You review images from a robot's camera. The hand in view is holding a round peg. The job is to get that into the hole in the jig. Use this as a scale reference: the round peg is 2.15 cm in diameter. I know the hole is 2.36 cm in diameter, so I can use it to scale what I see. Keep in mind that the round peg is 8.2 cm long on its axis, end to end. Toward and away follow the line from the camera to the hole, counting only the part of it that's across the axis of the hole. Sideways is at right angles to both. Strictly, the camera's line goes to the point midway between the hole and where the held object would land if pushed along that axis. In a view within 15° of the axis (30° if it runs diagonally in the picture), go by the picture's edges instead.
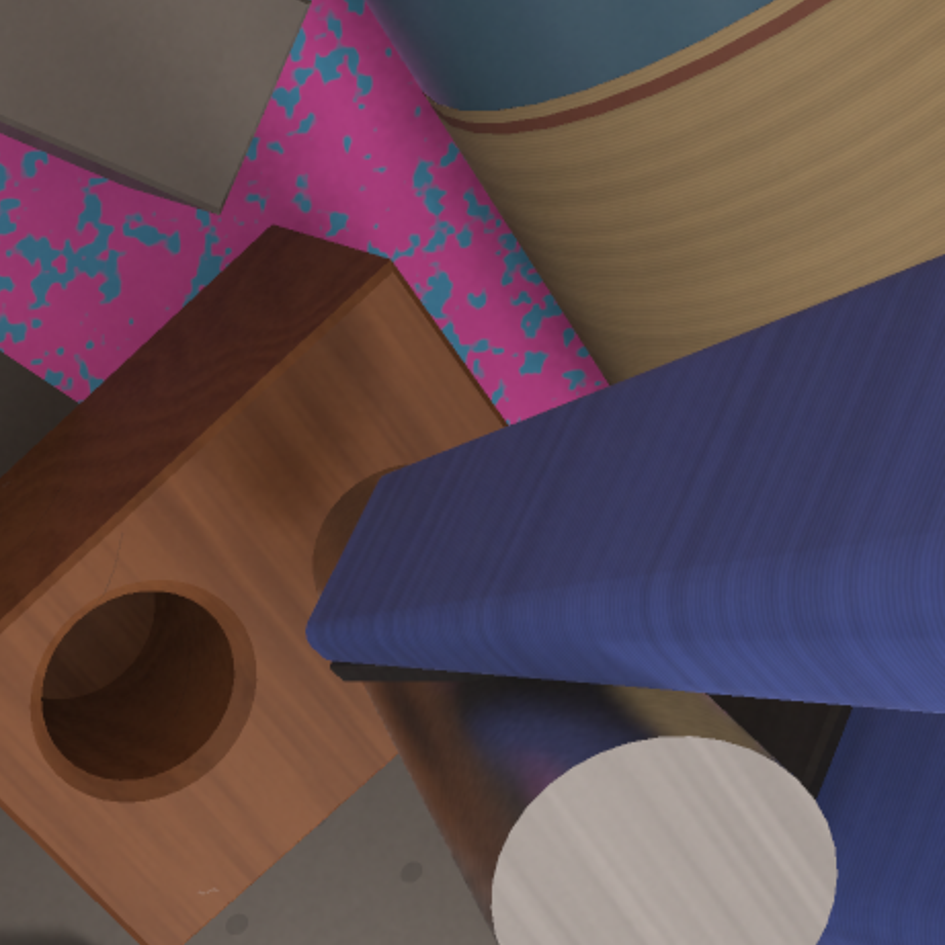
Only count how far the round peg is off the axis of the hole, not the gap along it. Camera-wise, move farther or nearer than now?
Nearer
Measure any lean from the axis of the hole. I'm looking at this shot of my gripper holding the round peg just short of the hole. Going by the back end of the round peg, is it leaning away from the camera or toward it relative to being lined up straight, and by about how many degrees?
Toward the camera, 16°
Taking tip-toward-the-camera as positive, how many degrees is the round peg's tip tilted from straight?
-16 degrees
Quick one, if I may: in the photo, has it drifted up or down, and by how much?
Up, 29.9 mm
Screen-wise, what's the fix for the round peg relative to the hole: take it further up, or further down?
Take it further down on the screen.
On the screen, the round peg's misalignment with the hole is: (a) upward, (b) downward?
(a) upward
